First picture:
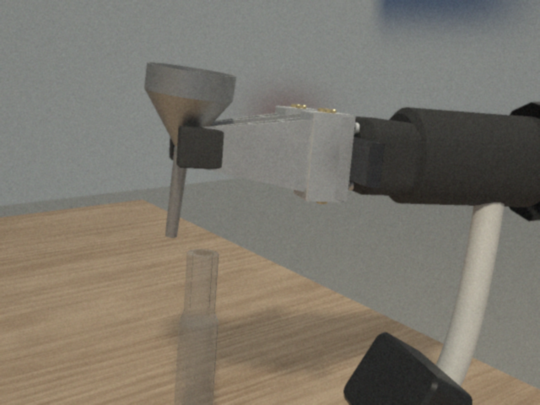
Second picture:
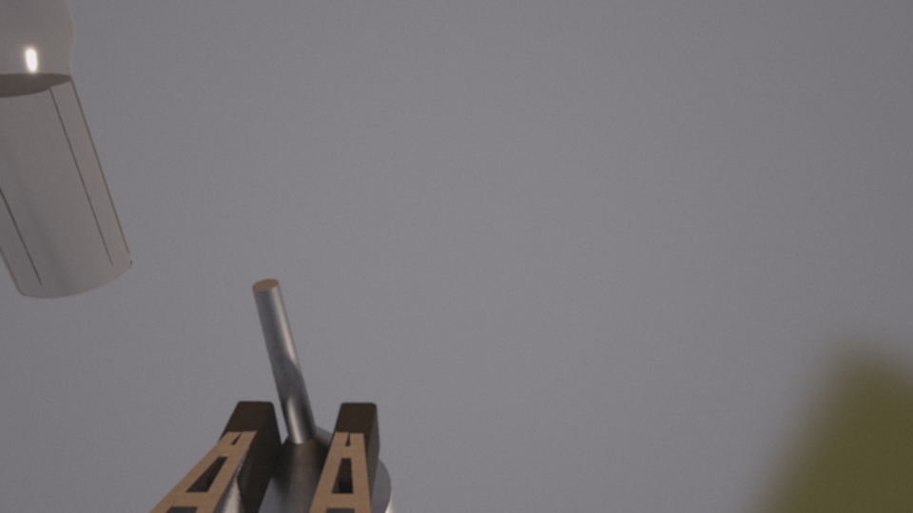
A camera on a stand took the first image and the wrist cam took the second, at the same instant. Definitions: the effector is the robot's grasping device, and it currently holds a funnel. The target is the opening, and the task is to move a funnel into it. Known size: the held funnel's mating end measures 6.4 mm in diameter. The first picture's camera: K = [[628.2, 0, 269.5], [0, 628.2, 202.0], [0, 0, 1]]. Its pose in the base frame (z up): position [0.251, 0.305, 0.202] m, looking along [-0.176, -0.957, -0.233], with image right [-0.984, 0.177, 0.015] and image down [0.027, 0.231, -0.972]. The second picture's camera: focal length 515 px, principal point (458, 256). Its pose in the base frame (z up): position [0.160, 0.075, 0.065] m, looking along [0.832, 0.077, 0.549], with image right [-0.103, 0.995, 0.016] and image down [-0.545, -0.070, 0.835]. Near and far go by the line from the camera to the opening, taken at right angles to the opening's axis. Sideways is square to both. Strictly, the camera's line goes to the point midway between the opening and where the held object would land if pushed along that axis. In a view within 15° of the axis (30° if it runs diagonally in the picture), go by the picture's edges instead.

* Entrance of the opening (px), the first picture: (203, 252)
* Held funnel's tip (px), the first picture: (171, 235)
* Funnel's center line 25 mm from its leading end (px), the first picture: (178, 179)
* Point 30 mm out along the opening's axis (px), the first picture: (206, 190)
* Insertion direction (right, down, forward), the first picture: [-0.08, 0.98, 0.18]
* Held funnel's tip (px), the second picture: (265, 284)
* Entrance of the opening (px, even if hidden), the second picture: (77, 273)
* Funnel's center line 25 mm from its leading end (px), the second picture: (290, 384)
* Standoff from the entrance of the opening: 13.2 mm
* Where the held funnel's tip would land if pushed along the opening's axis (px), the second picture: (254, 224)
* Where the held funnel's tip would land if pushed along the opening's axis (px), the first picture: (169, 265)
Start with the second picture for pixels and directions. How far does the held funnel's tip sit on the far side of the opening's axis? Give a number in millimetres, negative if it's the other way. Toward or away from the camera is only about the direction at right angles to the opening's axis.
4.8
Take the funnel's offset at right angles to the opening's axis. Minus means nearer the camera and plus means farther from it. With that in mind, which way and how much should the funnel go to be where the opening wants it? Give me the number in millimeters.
-4.8 mm
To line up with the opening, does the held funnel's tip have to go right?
No
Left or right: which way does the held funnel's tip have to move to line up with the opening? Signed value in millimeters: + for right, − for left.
-27.3
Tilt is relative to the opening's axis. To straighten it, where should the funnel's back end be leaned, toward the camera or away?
It should be leaned away from the camera.
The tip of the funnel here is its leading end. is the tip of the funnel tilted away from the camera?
yes
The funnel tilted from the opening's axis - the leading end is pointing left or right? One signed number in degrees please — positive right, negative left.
-2
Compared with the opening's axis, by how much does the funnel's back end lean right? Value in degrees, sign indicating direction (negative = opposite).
2
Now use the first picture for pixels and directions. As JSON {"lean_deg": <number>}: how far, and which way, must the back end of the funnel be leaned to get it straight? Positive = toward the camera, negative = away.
{"lean_deg": -4}
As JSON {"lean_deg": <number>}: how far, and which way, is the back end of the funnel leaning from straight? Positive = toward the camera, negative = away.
{"lean_deg": 4}
